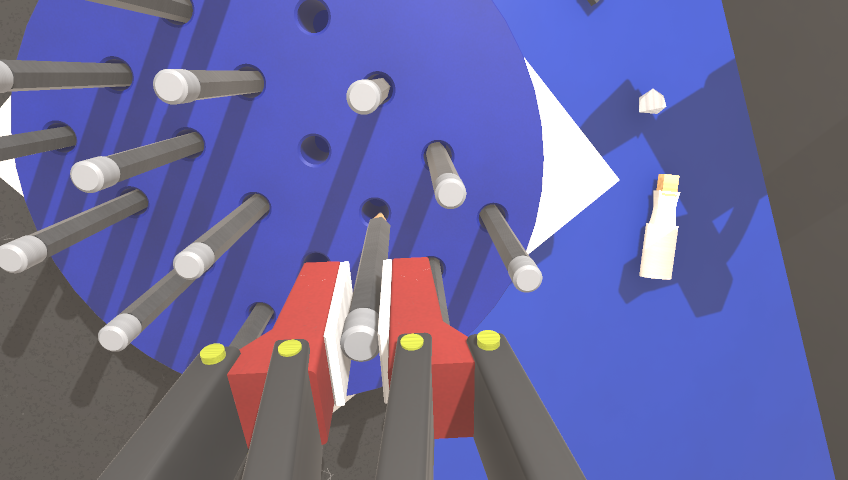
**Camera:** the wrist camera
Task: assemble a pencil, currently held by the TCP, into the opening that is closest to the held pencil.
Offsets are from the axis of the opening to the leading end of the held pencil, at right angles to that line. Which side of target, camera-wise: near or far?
Near.
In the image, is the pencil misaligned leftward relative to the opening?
No
